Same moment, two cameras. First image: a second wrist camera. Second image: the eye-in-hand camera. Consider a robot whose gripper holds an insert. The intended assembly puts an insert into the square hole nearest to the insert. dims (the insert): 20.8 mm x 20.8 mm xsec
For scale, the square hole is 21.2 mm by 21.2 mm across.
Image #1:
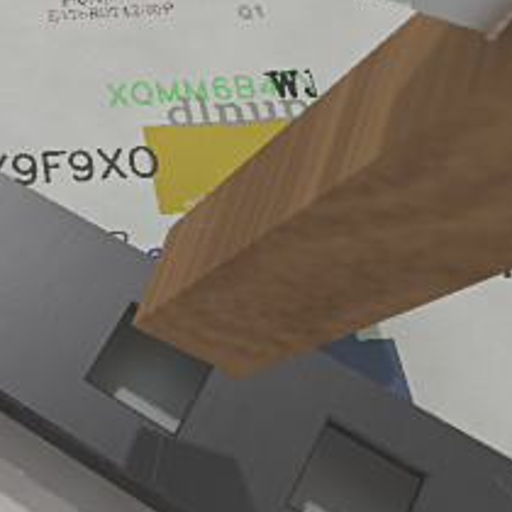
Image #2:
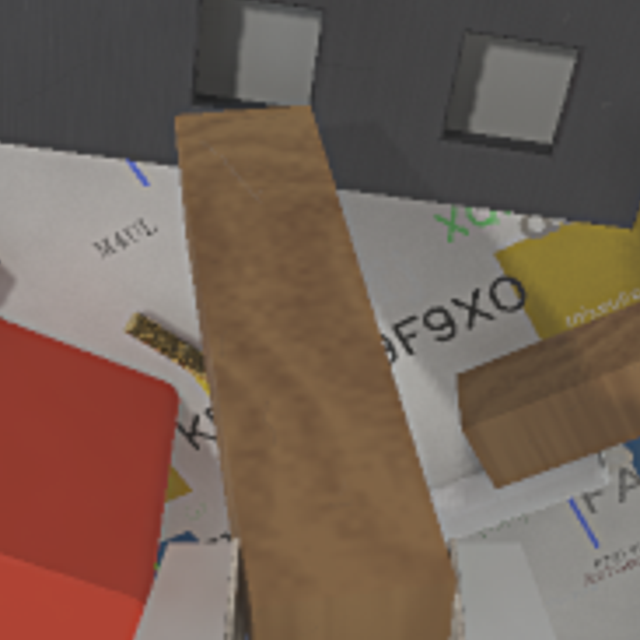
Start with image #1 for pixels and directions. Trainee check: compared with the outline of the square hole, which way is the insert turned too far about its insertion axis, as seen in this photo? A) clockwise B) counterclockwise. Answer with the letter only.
B

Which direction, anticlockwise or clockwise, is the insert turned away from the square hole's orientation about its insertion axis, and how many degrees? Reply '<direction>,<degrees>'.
anticlockwise,9

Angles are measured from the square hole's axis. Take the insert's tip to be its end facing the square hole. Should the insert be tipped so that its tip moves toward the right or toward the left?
Its tip should move toward the right.

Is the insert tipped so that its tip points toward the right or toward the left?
Its tip points toward the left.

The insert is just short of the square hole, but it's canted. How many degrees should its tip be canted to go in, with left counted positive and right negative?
-8°

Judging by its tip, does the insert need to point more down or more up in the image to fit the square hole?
down

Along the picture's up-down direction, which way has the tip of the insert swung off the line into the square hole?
Upward
